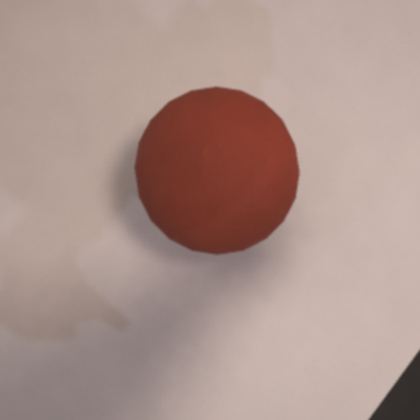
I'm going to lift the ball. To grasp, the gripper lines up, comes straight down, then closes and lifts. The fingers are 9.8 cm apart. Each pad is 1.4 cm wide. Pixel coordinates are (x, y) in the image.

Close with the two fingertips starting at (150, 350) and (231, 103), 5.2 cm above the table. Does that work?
No
